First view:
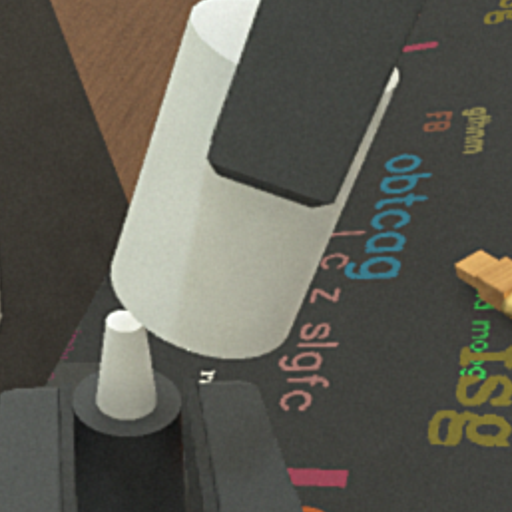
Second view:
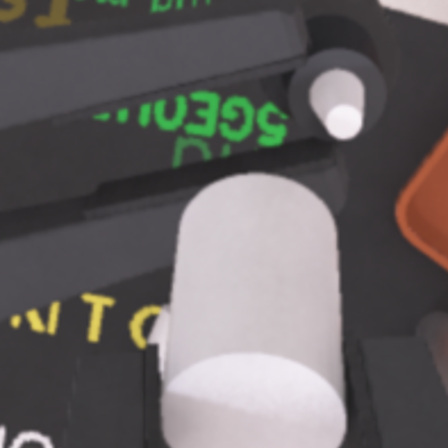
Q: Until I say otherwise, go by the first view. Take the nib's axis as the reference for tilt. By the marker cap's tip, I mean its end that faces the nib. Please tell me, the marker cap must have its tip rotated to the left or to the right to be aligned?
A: To the right.
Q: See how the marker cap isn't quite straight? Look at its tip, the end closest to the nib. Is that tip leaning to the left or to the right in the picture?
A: Left
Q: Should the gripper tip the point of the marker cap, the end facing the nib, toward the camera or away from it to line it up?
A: Toward the camera
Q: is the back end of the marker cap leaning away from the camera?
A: no
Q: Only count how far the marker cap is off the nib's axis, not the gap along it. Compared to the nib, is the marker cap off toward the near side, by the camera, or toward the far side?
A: Toward the near side, 12 mm.
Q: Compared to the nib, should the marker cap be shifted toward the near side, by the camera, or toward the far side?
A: Toward the far side, 12 mm.
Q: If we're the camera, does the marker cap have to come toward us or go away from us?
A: away from us
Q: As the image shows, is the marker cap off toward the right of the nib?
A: Yes
